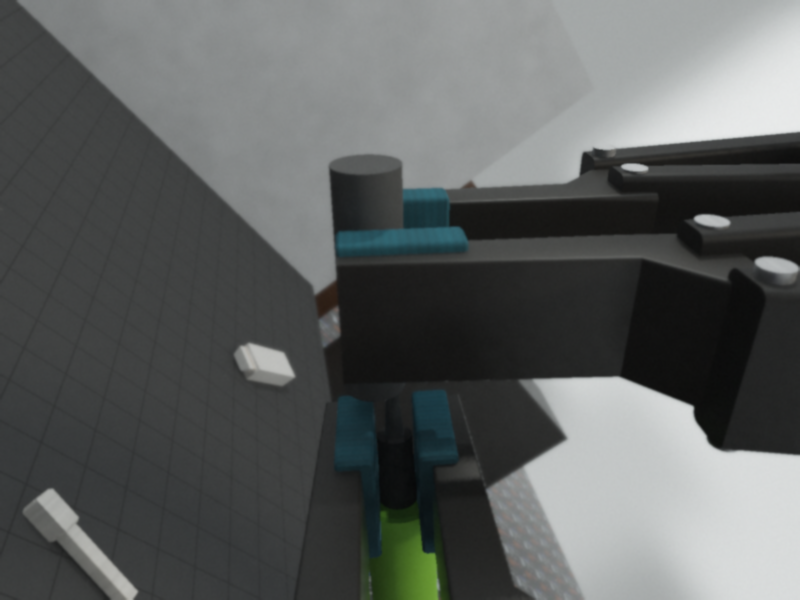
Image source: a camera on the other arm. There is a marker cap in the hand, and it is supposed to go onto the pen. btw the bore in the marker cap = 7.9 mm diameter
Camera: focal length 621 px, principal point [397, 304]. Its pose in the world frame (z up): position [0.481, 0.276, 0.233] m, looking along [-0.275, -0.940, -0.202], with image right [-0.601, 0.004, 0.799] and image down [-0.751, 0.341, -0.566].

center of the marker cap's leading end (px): [374, 384]
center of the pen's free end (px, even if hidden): [391, 388]
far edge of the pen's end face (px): [391, 385]
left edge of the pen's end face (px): [385, 388]
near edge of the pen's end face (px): [391, 391]
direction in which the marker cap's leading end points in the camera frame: [0.01, 0.88, 0.47]
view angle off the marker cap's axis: 54°
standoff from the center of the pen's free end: 2 mm
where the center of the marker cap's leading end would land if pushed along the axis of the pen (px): [375, 395]

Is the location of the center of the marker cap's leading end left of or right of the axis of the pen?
left

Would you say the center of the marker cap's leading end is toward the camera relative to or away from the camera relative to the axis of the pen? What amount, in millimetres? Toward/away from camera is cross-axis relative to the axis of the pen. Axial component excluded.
toward, 2 mm

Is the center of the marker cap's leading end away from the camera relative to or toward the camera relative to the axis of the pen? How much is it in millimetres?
toward, 2 mm

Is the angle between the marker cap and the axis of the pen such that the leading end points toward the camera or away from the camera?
away

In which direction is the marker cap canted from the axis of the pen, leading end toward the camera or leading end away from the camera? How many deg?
away, 8°

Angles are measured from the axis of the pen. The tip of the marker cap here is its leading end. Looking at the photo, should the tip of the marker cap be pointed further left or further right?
It should be pointed further right.

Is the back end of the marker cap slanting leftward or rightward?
It slants rightward.

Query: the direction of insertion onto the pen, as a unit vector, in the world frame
[-0.83, 0.00, -0.56]

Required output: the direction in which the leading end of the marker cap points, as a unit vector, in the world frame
[-0.80, -0.14, -0.58]

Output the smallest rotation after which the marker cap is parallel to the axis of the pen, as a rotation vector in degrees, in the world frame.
[5, 2, -7]
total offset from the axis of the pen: 4 mm
